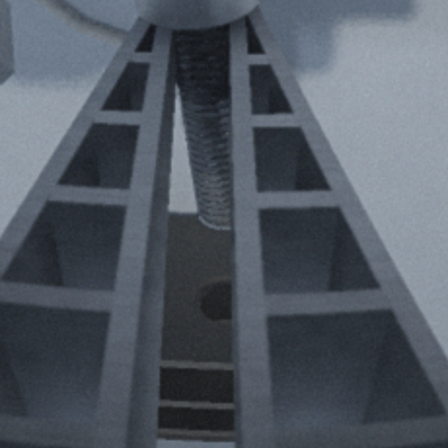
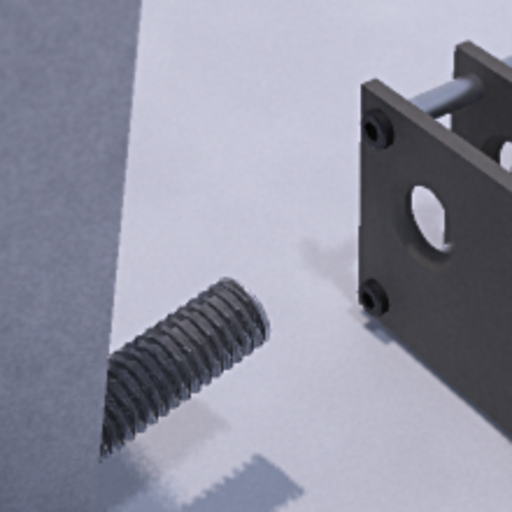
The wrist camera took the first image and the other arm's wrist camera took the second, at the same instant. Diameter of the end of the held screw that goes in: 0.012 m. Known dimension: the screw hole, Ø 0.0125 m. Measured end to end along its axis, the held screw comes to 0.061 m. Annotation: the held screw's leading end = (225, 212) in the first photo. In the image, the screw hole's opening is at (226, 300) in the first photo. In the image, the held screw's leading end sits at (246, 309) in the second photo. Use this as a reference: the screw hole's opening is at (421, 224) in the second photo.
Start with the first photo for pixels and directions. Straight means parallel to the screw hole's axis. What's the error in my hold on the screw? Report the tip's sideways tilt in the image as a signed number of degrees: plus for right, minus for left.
6°

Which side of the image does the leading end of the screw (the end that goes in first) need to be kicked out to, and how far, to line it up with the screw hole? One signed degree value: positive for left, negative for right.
6°
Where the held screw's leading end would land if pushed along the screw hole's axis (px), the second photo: (422, 221)
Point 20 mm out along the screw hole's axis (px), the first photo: (226, 250)
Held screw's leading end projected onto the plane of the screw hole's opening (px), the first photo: (225, 303)

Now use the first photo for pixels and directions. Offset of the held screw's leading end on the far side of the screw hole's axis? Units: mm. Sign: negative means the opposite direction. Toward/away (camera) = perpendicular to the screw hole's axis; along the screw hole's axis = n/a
-0.9

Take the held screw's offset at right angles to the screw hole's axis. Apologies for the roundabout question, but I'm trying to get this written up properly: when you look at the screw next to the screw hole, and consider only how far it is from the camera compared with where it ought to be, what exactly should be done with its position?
Move it farther from the camera
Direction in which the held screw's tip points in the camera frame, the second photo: [0.65, -0.46, 0.60]

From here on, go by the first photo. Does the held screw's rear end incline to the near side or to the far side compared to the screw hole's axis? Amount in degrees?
Far side, 5 degrees

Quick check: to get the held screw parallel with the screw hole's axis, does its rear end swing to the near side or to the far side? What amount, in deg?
Near side, 5 degrees
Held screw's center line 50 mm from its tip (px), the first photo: (198, 11)
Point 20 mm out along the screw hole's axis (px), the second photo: (321, 274)

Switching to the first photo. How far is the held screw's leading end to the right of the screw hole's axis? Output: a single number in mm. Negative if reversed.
-0.2
